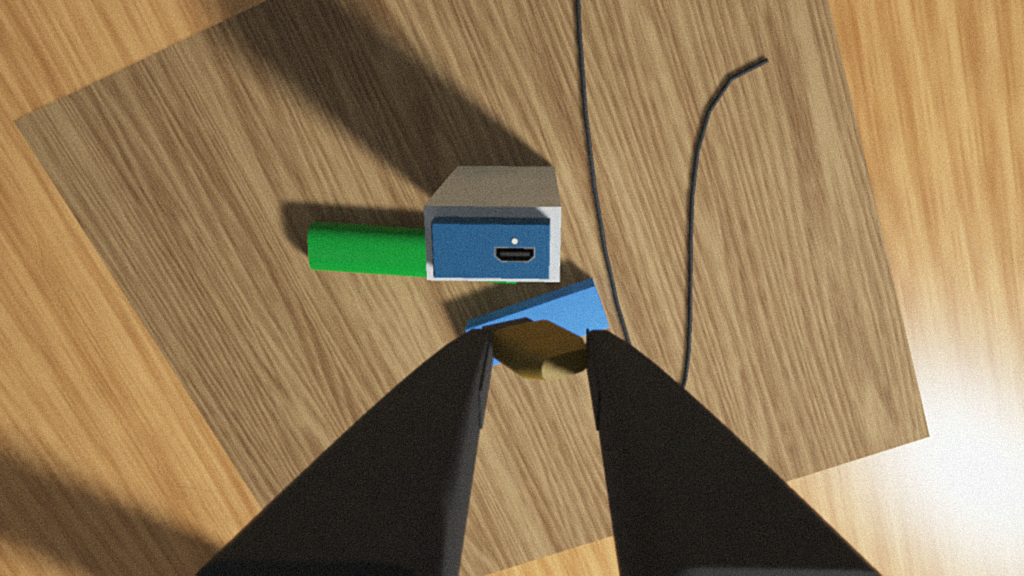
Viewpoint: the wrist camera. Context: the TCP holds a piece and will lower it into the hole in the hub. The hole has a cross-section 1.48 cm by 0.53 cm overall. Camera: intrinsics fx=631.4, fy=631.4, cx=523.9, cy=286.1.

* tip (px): [504, 328]
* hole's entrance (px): [514, 254]
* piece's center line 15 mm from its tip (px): [533, 345]
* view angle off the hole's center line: 16.1 degrees
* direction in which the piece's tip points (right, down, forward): [-0.53, -0.23, 0.82]
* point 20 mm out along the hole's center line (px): [512, 270]
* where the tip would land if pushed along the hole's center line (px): [514, 256]

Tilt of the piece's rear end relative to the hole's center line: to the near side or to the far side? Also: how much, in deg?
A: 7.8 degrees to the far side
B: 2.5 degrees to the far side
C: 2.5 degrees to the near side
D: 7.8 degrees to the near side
D

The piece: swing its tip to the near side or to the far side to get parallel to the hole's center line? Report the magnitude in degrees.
7.8 degrees to the near side

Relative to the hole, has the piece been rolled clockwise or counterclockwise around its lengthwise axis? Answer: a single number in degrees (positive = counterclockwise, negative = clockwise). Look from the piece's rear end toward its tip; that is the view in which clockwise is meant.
+0.3
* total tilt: 33.1 degrees
